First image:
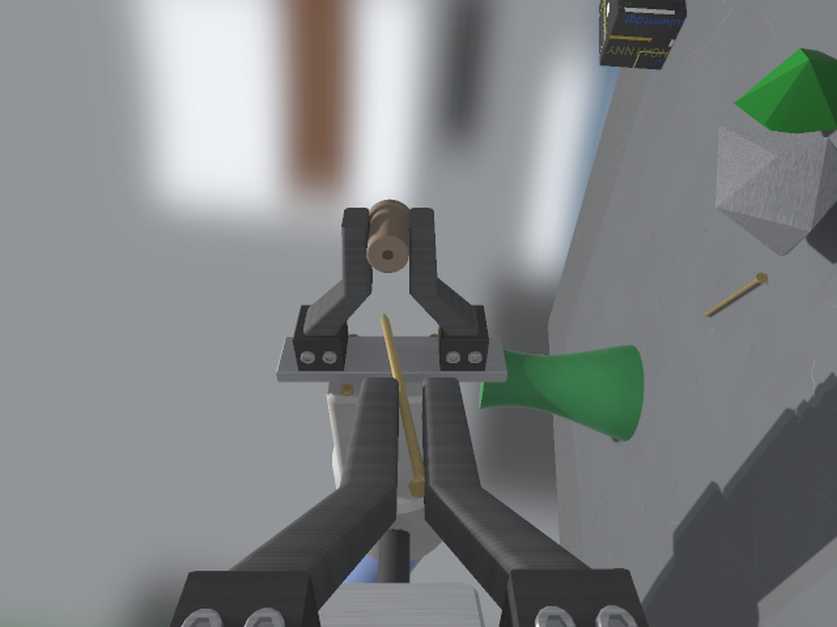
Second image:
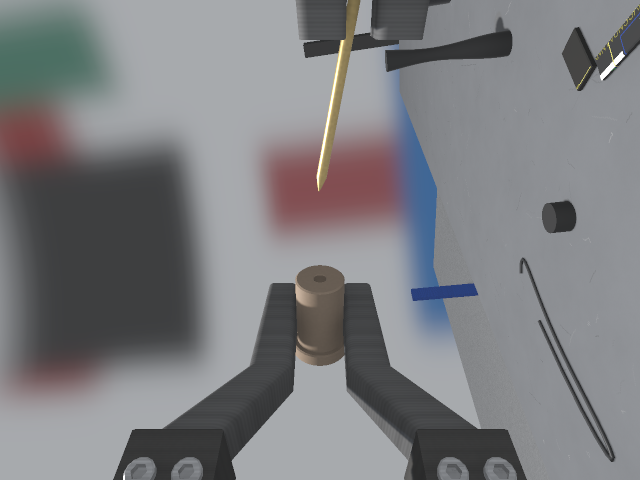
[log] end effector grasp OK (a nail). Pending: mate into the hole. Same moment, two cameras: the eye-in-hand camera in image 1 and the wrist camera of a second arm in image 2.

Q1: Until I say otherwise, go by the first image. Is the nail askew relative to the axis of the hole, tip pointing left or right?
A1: left

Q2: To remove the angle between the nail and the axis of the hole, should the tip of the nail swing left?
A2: no

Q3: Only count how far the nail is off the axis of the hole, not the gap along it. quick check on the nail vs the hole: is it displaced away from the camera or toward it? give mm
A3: away from the camera, 3.3 mm

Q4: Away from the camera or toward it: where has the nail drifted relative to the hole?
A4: Away from it
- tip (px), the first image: (383, 313)
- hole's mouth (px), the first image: (387, 255)
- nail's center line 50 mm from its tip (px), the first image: (417, 464)
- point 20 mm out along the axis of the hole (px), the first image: (385, 291)
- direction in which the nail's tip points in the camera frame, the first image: [-0.18, -0.57, 0.80]
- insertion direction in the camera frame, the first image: [-0.01, -0.58, 0.82]
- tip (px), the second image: (318, 191)
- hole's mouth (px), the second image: (319, 278)
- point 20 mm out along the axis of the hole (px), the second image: (319, 208)
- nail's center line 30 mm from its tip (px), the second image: (346, 42)
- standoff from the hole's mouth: 25.9 mm
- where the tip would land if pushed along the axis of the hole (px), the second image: (319, 285)
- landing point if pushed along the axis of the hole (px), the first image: (387, 264)
